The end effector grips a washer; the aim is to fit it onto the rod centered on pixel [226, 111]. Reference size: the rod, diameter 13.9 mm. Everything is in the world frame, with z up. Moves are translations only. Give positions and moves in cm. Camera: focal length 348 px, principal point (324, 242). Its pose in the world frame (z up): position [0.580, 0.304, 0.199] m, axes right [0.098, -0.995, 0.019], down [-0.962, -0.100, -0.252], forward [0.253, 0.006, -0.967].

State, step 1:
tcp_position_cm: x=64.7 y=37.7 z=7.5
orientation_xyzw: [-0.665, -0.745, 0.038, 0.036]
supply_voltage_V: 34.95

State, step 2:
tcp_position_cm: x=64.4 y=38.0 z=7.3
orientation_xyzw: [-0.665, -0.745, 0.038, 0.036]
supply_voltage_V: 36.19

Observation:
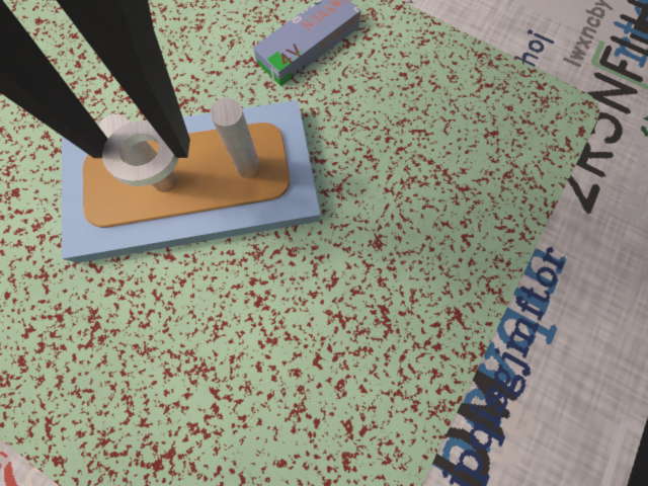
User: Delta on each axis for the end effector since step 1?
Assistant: x=-0.3 y=0.3 z=-0.2
